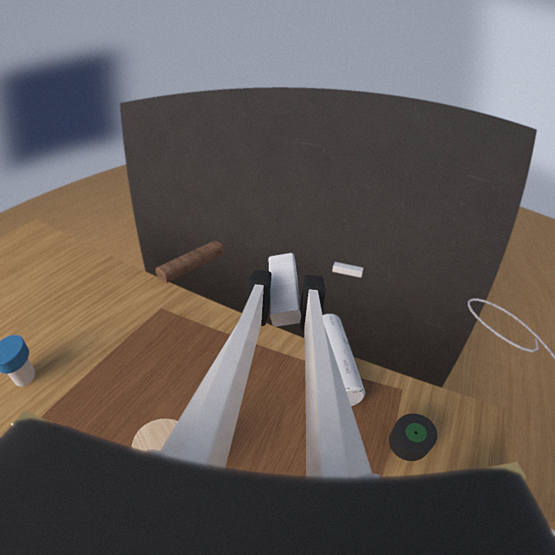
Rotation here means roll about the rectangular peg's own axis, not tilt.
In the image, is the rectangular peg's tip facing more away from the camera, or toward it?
Away
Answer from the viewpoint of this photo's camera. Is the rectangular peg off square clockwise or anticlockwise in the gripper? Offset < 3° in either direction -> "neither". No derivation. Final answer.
Anticlockwise
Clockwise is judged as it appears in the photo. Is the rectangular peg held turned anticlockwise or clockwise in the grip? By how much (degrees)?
13° anticlockwise
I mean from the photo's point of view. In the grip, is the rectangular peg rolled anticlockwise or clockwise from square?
Anticlockwise
